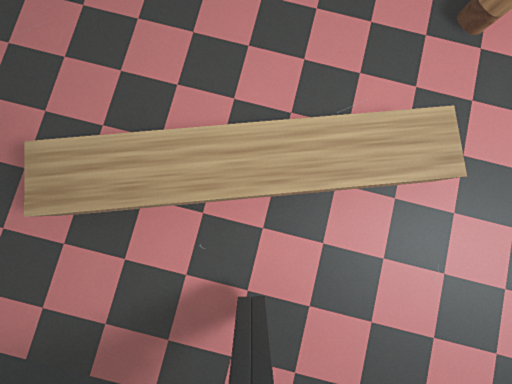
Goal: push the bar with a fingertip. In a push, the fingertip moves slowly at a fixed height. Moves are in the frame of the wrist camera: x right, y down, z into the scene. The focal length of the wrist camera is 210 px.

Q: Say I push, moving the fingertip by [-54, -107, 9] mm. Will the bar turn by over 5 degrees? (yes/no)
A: yes

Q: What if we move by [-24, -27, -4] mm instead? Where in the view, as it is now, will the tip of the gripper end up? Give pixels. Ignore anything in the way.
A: [197, 253]
